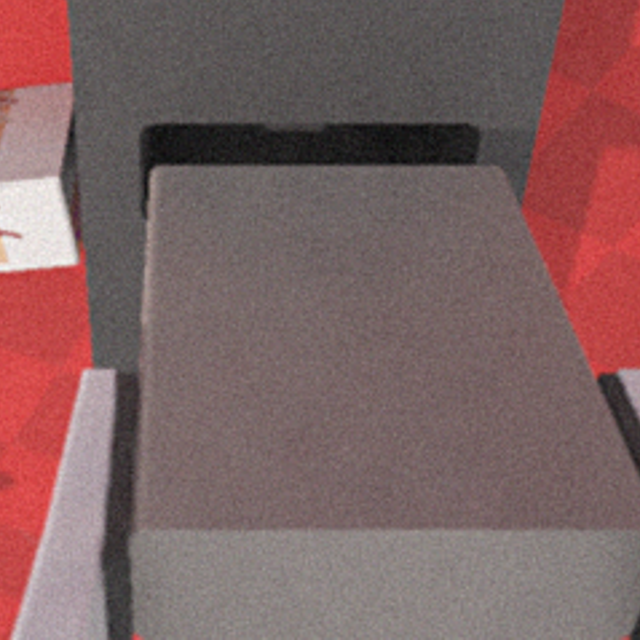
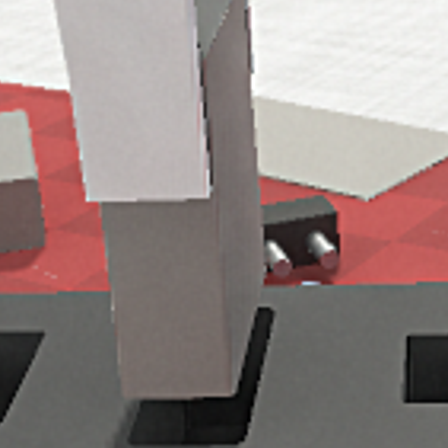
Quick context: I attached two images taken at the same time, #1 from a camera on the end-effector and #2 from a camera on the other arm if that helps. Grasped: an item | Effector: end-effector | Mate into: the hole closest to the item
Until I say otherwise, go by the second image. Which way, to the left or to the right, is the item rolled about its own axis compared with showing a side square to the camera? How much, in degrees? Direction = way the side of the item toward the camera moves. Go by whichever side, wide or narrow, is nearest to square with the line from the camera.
10° left
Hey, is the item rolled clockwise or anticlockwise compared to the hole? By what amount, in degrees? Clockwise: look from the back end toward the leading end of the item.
0°
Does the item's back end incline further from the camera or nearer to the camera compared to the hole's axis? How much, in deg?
0°
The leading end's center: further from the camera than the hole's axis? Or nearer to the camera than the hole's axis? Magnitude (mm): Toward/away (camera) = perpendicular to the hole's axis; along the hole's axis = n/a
2 mm nearer
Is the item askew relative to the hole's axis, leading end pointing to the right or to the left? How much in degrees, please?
0°
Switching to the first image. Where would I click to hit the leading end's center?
[324, 215]
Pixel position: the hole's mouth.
[307, 174]
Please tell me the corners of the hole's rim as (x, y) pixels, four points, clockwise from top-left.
[138, 123], [483, 123], [465, 222], [141, 222]
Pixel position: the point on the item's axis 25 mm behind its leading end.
[346, 340]
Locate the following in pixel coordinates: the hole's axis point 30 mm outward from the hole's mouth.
[329, 312]
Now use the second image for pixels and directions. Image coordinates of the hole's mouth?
[206, 371]
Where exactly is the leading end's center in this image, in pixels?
[199, 328]
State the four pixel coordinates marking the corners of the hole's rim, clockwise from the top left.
[173, 309], [276, 307], [244, 445], [125, 446]
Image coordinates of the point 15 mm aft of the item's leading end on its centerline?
[191, 252]
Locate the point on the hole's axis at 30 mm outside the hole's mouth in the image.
[191, 220]
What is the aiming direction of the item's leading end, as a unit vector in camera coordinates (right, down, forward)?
[0.07, 0.91, 0.40]
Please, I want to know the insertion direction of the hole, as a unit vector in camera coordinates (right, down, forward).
[0.07, 0.91, 0.40]
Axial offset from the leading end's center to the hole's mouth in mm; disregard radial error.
10 mm
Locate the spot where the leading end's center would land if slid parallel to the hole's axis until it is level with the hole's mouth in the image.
[204, 376]
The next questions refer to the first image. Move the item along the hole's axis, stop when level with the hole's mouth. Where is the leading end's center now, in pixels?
[317, 175]
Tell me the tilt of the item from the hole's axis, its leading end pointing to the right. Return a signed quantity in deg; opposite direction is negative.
0
